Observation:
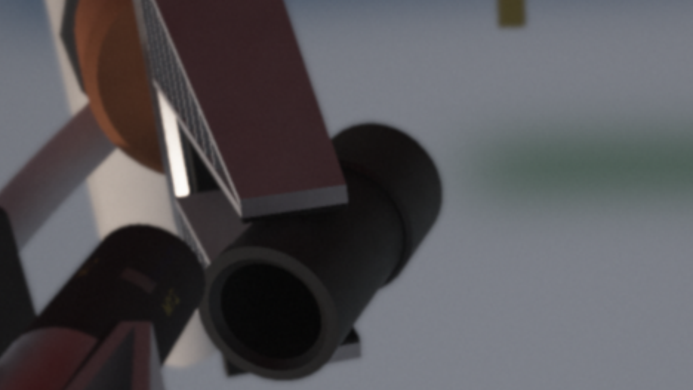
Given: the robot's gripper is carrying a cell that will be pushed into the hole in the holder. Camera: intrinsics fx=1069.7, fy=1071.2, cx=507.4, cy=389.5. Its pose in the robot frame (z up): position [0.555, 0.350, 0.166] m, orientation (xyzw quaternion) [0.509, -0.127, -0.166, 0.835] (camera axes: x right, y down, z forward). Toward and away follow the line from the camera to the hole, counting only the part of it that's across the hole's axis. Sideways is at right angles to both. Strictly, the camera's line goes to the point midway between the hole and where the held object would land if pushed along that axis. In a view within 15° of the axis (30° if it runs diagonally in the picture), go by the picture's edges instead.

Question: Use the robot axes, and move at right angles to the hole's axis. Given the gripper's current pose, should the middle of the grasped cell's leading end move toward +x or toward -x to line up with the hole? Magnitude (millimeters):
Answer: +x, 3.3 mm

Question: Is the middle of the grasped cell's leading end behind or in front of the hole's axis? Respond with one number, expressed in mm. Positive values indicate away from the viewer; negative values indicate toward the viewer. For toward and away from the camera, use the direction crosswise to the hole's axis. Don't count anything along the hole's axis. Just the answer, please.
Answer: -8.5

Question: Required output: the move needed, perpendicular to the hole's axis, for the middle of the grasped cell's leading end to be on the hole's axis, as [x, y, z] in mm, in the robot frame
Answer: [3.3, -1.9, 17.0]

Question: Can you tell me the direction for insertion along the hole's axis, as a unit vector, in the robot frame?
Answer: [-0.21, -0.98, -0.07]

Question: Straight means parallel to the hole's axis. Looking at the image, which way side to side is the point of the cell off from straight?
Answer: Left

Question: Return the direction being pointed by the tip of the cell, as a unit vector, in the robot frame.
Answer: [-0.38, -0.92, -0.08]
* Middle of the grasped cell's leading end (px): (150, 274)
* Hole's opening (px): (267, 316)
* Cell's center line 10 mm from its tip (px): (125, 309)
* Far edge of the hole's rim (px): (236, 345)
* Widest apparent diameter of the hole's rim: 110 px
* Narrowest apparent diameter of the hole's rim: 86 px
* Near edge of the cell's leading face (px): (183, 238)
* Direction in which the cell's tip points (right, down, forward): [0.02, -0.52, 0.85]
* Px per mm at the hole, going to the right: 6.7
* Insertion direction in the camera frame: [0.21, -0.51, 0.84]
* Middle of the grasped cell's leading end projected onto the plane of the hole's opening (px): (223, 210)
